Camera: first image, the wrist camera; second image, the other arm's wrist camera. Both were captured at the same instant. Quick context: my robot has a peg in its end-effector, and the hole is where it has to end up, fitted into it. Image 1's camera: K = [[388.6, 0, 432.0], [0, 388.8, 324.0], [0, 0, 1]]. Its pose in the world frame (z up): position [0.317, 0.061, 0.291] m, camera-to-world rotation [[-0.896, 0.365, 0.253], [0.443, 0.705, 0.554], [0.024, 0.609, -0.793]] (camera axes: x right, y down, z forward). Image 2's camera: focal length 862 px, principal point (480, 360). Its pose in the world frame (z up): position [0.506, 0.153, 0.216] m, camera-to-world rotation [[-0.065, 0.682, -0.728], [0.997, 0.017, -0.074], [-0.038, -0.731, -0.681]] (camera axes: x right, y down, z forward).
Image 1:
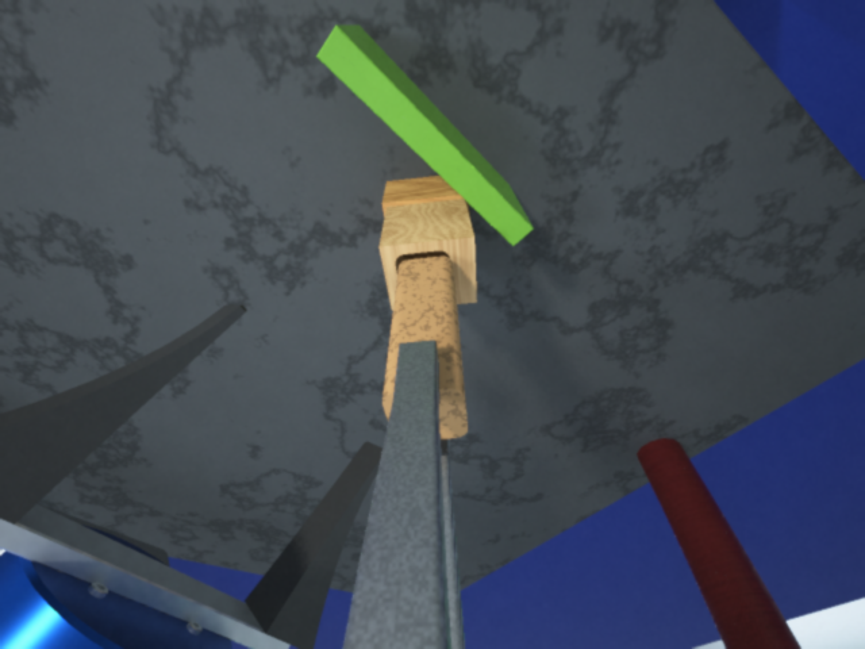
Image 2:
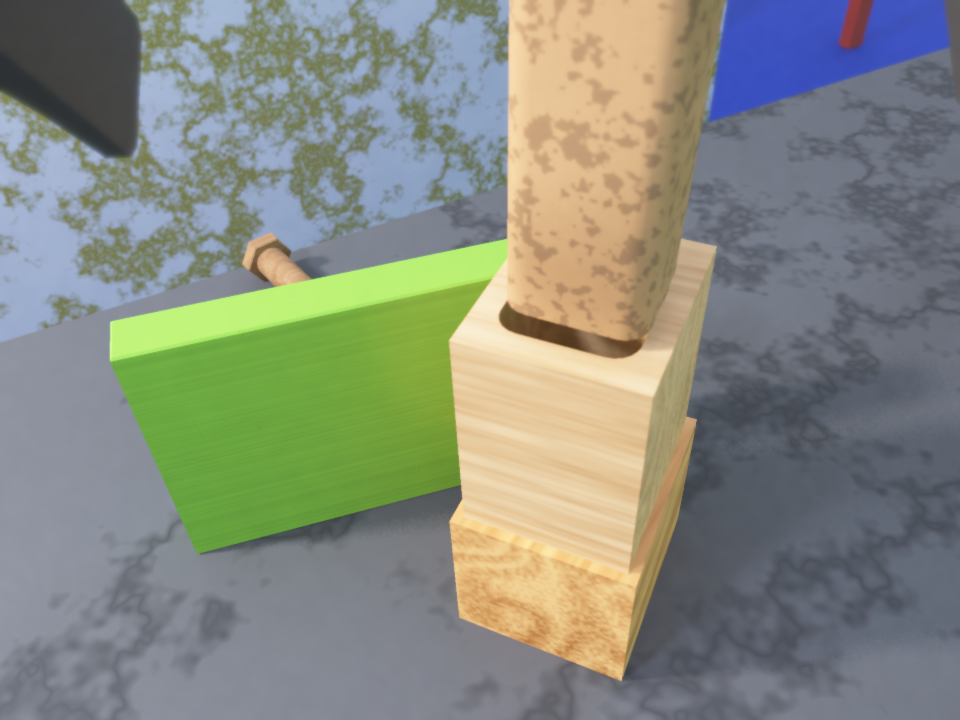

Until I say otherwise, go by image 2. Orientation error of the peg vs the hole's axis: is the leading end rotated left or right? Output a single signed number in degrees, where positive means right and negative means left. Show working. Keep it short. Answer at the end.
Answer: Leading end at (592, 281)
50 mm back along its center line: (616, 46)
If it were straight, that would be at (608, 41)
The difference has a component of 8.1 px right
At about 6.12 px/mm, that's 8.1 / 6.12 = 1.3 mm
Its back end leans asin(1.3 / 50) = 1° that way, so its leading end points left
So: -1

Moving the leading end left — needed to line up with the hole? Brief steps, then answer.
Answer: Leading end at (592, 281), hole at (584, 300)
Gap along the axis ≈ 4.0 mm
Pushed straight in, it lands at (591, 296)
Its miss has a component of 6.9 px right
Scale that way ≈ 4.84 px/mm
Offset = 6.9 / 4.84 = 1.4 mm
So: yes

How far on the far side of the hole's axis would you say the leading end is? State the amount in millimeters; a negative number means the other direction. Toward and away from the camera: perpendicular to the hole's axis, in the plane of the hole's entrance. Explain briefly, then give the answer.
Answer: Image 2: leading end at (592, 281), hole at (584, 300)
Image 1: leading end at (427, 281), hole at (424, 276)
Let g be the gap along the axis, d the offset away from image 2's camera, and s the offset to the right in image 2
s ≈ 1.4 mm
In image 2 it looks 4.0 mm out along the axis: 0.78 g + 0.63 d = 4.0
In image 1 it looks 1.8 mm across the axis (right is positive): 0.92 d + 0.38 s = 1.8
Solving: g = 4.0 mm, d = 1.4 mm
So: +1.4

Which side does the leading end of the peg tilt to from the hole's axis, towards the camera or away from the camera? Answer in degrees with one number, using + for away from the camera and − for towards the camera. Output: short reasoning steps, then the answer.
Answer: Leading end at (592, 281)
50 mm back along its center line: (616, 46)
If it were straight, that would be at (608, 41)
The difference has a component of 4.1 px towards the camera
At about 2.52 px/mm, that's 4.1 / 2.52 = 1.6 mm
Its back end leans asin(1.6 / 50) = 2° that way, so its leading end points away from the camera
So: +2

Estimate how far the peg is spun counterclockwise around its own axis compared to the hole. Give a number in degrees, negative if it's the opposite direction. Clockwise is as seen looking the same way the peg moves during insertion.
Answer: +1
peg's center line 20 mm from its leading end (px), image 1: (427, 303)
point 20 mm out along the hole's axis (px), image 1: (424, 296)
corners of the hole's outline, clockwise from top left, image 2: (543, 245), (675, 275), (633, 365), (489, 326)
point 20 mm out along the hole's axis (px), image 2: (589, 219)
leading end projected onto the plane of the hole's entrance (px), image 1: (427, 277)
